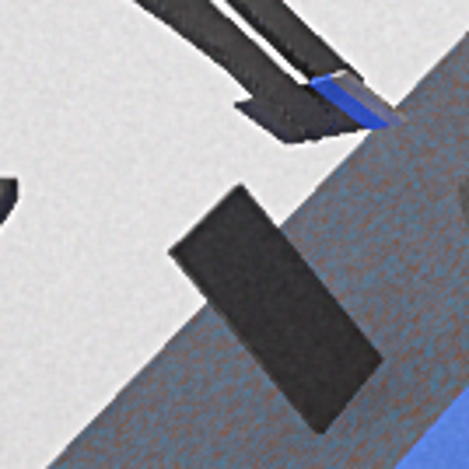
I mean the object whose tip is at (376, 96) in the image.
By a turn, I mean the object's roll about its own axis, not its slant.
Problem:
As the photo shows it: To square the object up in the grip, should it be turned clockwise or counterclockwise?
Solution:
clockwise

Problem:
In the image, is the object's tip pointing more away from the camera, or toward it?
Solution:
toward

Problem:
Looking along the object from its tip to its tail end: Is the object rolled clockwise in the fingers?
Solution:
no

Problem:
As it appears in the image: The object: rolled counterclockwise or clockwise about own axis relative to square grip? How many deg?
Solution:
counterclockwise, 17.7°
